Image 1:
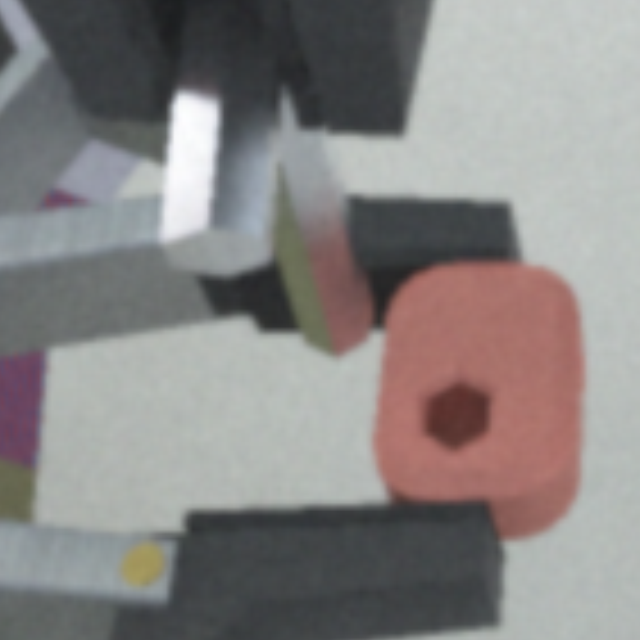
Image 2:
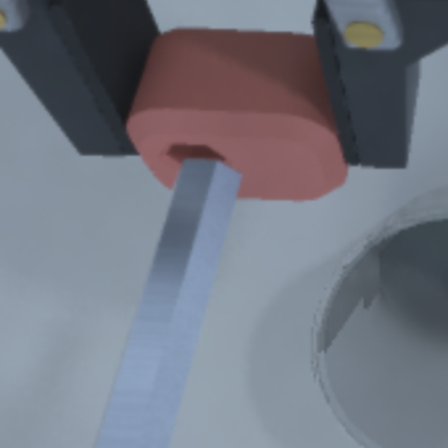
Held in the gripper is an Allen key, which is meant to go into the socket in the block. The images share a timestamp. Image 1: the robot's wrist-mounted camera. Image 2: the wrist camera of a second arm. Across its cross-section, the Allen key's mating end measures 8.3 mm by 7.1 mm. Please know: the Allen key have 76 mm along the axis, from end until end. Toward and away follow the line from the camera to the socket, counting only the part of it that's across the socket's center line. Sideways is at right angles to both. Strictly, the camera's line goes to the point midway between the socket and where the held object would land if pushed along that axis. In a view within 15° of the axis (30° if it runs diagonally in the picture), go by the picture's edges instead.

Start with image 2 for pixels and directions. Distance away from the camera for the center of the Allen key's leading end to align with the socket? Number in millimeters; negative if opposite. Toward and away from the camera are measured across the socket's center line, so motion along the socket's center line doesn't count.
14.5
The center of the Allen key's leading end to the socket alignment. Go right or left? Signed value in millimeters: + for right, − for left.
-2.2
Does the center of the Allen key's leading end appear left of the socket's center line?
no
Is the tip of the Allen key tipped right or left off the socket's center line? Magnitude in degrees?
1° right
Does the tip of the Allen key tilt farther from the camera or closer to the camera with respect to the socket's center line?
closer
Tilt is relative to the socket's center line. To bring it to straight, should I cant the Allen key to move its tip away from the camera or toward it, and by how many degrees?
Tip away from the camera, 3°
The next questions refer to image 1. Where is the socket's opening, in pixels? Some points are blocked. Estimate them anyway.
(457, 412)
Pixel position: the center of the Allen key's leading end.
(338, 325)
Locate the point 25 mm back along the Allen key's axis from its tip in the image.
(312, 226)
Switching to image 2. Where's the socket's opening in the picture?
(194, 160)
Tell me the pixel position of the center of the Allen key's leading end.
(211, 169)
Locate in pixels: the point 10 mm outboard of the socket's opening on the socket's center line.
(177, 226)
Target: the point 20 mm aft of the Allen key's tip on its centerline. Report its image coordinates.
(166, 325)
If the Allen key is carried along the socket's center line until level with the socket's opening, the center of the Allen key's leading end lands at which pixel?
(225, 114)
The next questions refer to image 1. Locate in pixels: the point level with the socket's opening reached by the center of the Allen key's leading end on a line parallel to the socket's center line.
(349, 357)
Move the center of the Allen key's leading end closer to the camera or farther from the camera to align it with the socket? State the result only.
closer
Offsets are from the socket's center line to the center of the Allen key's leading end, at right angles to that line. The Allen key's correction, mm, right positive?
9.7 mm
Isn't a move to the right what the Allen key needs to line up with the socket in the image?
Yes
